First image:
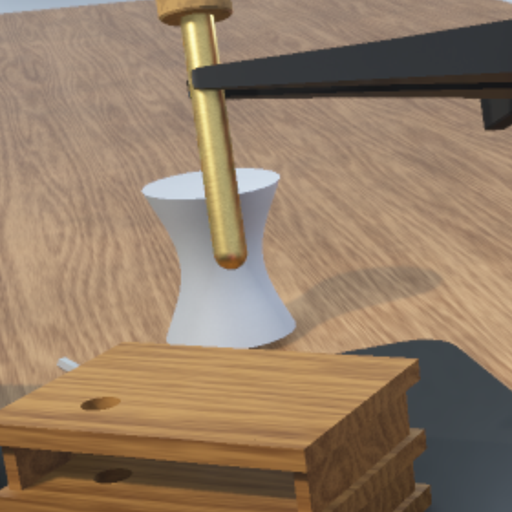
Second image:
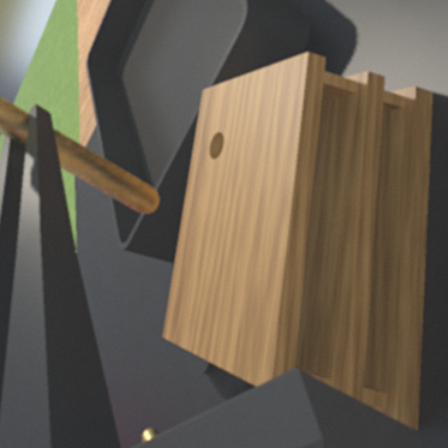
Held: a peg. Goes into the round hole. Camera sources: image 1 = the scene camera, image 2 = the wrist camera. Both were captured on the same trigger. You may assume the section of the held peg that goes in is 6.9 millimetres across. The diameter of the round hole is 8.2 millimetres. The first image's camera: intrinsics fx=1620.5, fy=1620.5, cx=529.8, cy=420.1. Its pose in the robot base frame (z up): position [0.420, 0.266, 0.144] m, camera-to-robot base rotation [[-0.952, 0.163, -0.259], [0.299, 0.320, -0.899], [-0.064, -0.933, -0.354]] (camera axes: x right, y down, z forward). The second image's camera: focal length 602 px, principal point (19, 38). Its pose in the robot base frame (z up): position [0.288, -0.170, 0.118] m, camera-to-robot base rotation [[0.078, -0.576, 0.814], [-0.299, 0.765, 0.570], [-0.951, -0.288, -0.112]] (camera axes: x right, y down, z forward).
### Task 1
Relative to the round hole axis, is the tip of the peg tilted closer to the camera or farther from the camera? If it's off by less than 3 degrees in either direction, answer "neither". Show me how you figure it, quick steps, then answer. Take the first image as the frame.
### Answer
If it were straight, the peg would be seen about 76° from end-on
It's seen about 95° from end-on
Its back end leans 95 - 76 = 19° farther from the camera, so its tip points closer to the camera
=> Closer
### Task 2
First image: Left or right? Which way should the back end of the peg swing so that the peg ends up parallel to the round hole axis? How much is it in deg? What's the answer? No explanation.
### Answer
0 degrees
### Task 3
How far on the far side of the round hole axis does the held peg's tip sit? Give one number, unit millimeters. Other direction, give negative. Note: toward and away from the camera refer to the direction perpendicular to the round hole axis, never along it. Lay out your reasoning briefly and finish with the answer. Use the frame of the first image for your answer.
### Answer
The first image: tip at (232, 269), round hole at (100, 403)
The second image: tip at (154, 204), round hole at (216, 145)
Let g be the gap along the axis, d the offset away from the first image's camera, and s the offset to the right in the first image
s ≈ 30.6 mm
In the first image it looks 23.3 mm out along the axis: 0.95 g + 0.32 d - 0.01 s = 23.3
In the second image it looks 18.0 mm across the axis (down is positive): -0.74 d + 0.68 s = 18.0
Solving: g = 23.6 mm, d = 3.8 mm
=> 3.8
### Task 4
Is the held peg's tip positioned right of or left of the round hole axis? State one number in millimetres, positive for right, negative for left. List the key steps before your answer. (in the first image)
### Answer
Tip at (232, 269), round hole at (100, 403)
Gap along the axis ≈ 23.8 mm
Pushed straight in, it lands at (247, 377)
Its miss has a component of 149.1 px right
Scale that way ≈ 4.87 px/mm
Offset = 149.1 / 4.87 = 30.6 mm
=> 30.6
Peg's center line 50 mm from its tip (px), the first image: (198, 29)
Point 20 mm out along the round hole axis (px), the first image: (84, 311)
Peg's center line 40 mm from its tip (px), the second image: (23, 128)
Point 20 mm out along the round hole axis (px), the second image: (152, 126)
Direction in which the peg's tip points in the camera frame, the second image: [0.80, 0.51, 0.31]
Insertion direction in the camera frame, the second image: [0.95, 0.29, 0.11]
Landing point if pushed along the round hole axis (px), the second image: (243, 229)
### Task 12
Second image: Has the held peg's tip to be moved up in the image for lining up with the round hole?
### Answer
Yes
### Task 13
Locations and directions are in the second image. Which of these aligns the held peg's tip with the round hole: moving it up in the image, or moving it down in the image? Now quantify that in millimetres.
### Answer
Up, 19.5 mm
